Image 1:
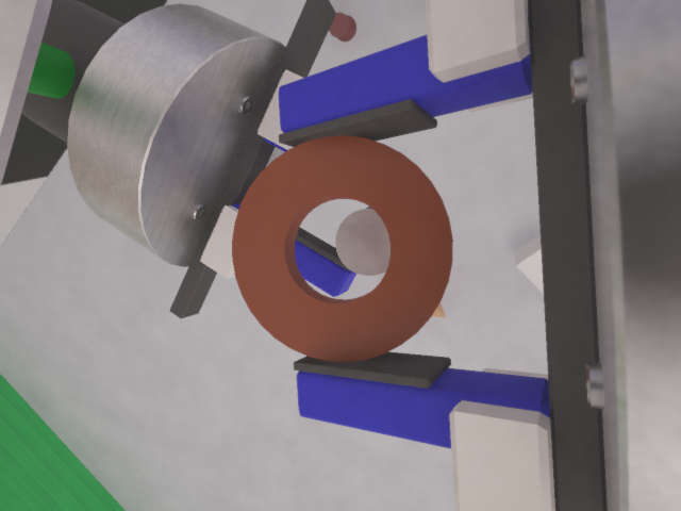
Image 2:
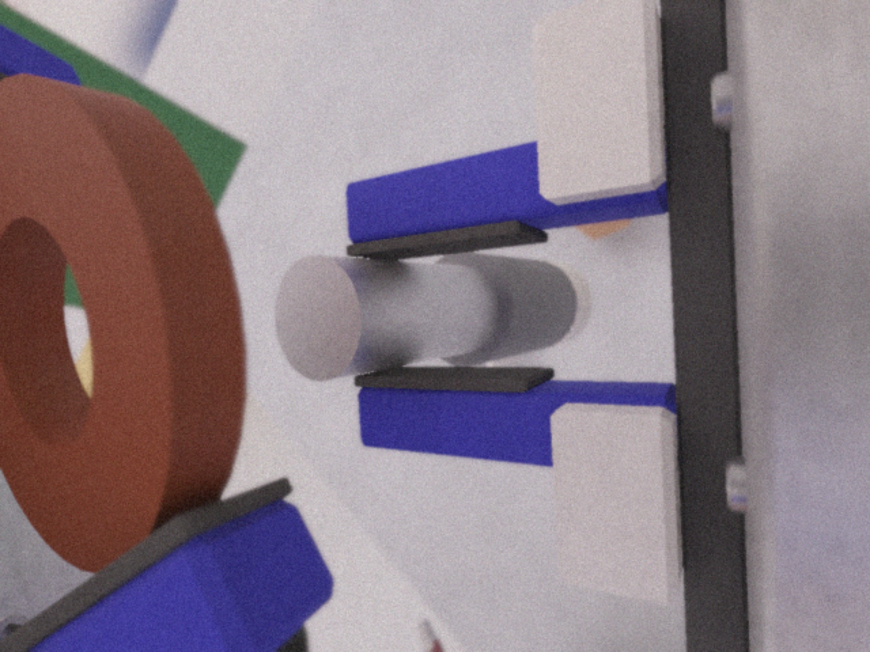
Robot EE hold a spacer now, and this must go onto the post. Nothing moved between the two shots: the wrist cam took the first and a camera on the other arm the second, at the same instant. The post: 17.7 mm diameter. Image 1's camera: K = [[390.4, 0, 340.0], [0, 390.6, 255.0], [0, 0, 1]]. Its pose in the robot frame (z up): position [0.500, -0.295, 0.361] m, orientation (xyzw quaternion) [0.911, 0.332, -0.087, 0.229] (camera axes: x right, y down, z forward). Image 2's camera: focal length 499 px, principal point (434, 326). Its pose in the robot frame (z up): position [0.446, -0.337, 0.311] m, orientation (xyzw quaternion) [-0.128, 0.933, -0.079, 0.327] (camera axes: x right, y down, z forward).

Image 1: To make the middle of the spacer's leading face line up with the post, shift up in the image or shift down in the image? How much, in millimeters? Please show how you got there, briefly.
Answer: Leading end at (342, 249), post at (368, 242)
Gap along the axis ≈ 26.2 mm
Pushed straight on, it lands at (362, 241)
Its miss has a component of 1.2 px up in the image
Scale that way ≈ 3.79 px/mm
Offset = 1.2 / 3.79 = 0.3 mm
=> 0.3 mm down
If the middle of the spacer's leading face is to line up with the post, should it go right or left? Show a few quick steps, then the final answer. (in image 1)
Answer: Leading end at (342, 249), post at (368, 242)
Gap along the axis ≈ 26.2 mm
Pushed straight on, it lands at (362, 241)
Its miss has a component of 5.2 px left
Scale that way ≈ 3.76 px/mm
Offset = 5.2 / 3.76 = 1.4 mm
=> right
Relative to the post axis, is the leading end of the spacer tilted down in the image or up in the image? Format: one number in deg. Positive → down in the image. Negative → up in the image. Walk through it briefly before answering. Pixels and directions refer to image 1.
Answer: Leading end at (342, 249)
10 mm back along its center line: (330, 250)
If it were straight, that would be at (330, 254)
The difference has a component of 4.0 px up in the image
At about 5.75 px/mm, that's 4.0 / 5.75 = 0.7 mm
Its back end leans asin(0.7 / 10) = 4° that way, so its leading end points down in the image
=> 4
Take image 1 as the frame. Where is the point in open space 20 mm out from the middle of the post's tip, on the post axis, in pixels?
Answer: (354, 248)
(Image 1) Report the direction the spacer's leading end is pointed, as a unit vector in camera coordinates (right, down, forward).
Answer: [0.21, -0.03, 0.98]
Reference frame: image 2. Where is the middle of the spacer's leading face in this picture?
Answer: (111, 327)
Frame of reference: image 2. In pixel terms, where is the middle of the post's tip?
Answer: (314, 318)
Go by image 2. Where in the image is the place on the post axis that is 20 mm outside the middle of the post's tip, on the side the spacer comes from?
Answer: (170, 327)
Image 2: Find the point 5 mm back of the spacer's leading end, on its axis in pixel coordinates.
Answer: (48, 334)
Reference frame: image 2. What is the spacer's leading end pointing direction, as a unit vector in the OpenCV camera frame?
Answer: [0.55, -0.12, 0.83]
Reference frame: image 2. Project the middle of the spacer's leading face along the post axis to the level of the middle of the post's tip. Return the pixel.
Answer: (321, 315)
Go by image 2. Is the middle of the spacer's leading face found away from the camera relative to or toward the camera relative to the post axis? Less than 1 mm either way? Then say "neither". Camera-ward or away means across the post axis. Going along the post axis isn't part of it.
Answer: toward
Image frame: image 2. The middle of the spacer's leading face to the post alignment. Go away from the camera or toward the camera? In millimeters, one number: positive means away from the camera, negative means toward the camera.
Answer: 1.4
